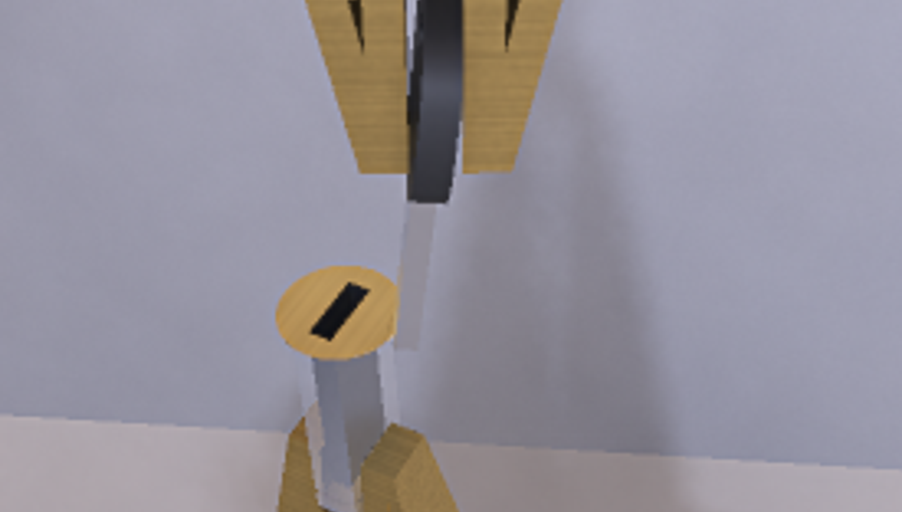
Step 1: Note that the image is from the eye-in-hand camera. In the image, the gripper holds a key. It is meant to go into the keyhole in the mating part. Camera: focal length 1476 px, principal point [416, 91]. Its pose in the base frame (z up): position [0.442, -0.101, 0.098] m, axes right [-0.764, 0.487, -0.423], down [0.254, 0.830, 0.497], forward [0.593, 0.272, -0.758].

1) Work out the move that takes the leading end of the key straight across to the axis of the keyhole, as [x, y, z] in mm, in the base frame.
[7.1, -4.5, -1.3]
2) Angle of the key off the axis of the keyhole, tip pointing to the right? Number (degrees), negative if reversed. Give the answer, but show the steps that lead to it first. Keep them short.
Tip at [404, 338]
30 mm back along its center line: [429, 128]
If it were straight, that would be at [384, 116]
The difference has a component of 43.0 px to the right
At about 10.8 px/mm, that's 43.0 / 10.8 = 4.0 mm
Its rear end leans asin(4.0 / 30) = 8° that way, so its tip points to the left
Answer: -8
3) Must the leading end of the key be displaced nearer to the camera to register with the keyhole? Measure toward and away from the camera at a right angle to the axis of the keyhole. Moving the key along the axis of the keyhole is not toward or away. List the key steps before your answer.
Tip at [404, 338], keyhole at [339, 311]
Gap along the axis ≈ 0.4 mm
Pushed straight in, it lands at [404, 341]
Its miss has a component of 37.2 px nearer to the camera
Scale that way ≈ 6.88 px/mm
Offset = 37.2 / 6.88 = 5.4 mm
Answer: no
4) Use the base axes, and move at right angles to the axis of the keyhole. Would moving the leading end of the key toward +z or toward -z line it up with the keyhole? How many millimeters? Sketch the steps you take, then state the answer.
Move to the right ≈ -6.5 mm, along [-0.76, 0.41, -0.51]
Move further from the camera ≈ 5.4 mm, along [0.39, -0.34, -0.85]
z: -6.5 × -0.51 + 5.4 × -0.85 = -1.3 mm
Answer: -z, 1.3 mm
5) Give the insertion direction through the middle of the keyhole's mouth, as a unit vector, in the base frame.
[0.52, 0.85, -0.10]
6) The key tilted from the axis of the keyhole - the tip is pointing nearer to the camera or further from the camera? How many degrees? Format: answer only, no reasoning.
further, 4°
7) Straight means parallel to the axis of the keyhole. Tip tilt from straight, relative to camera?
4° away from the camera.
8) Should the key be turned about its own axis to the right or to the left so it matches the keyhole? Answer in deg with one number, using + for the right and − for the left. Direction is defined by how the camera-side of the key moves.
-29
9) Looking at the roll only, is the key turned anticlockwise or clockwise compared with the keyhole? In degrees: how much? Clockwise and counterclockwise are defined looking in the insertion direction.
anticlockwise, 29°
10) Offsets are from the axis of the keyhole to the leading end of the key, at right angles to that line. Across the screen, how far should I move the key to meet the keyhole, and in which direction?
6.5 mm to the left
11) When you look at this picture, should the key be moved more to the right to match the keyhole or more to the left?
left
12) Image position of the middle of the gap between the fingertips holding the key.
[435, 150]
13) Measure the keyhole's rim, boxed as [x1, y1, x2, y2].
[308, 282, 370, 341]
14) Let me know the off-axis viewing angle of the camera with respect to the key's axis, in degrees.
40°
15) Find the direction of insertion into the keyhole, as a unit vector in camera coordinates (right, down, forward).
[0.06, 0.79, 0.61]
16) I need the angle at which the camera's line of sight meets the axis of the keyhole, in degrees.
44°
